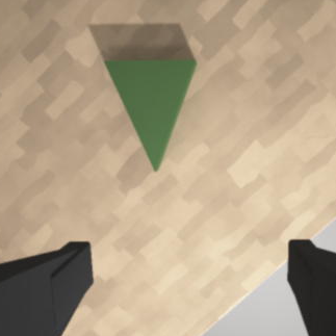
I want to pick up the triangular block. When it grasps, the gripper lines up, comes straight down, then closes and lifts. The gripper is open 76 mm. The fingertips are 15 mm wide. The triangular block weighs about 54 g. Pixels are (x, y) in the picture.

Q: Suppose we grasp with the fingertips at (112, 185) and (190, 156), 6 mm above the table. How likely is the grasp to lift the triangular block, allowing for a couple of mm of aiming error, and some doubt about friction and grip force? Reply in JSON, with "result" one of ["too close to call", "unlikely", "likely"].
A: {"result": "too close to call"}
